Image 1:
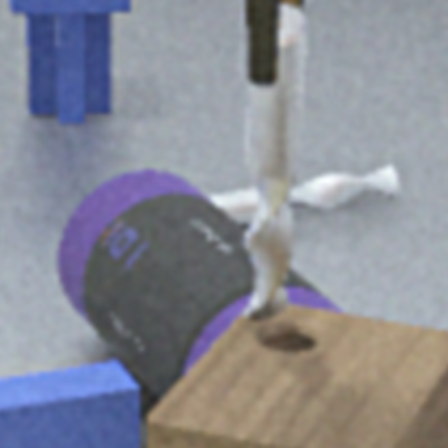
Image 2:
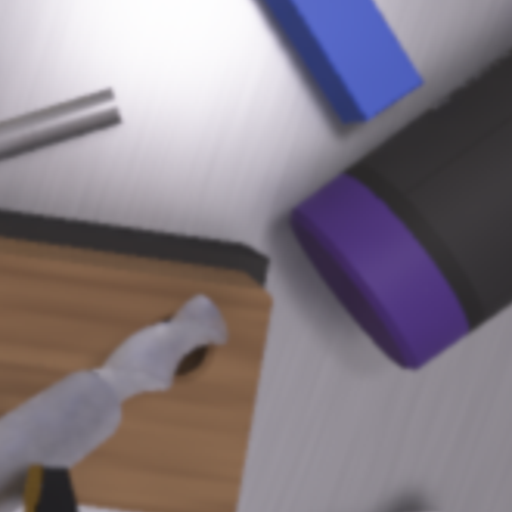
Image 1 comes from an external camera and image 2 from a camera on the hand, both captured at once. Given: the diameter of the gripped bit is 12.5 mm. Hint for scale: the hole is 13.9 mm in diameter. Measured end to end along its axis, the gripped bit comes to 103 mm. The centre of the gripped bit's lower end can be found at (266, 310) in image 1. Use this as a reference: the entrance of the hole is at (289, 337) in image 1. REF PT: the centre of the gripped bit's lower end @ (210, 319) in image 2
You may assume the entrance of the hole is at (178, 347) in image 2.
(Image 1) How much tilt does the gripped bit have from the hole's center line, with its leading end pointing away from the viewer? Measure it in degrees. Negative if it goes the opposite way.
29
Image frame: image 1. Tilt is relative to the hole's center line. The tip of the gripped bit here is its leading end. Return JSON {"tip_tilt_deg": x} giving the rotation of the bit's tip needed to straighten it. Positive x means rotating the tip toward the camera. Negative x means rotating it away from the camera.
{"tip_tilt_deg": 29}
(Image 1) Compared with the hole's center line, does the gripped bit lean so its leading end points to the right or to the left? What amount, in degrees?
1 degree left
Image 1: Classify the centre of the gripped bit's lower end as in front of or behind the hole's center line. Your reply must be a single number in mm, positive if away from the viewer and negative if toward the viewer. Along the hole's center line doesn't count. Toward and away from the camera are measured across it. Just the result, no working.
8
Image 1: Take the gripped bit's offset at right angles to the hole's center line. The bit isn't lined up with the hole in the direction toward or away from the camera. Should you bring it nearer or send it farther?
Nearer
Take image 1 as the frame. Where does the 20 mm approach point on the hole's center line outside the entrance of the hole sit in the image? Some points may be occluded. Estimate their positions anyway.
(291, 263)
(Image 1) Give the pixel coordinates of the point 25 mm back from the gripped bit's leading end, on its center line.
(268, 248)
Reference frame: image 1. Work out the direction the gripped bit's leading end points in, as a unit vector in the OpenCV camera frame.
[-0.04, 0.55, 0.83]
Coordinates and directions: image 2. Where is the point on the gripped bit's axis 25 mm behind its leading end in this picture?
(165, 351)
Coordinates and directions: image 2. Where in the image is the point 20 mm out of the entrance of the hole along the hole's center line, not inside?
(187, 368)
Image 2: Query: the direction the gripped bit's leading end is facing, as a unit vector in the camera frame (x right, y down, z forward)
[0.48, -0.23, 0.85]
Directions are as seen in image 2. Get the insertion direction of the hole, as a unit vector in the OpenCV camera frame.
[0.01, -0.15, 0.99]
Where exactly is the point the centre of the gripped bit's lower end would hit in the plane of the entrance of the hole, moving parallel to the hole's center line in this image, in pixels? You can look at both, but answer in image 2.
(208, 316)
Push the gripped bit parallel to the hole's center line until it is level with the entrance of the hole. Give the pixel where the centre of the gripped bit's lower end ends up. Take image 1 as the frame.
(265, 323)
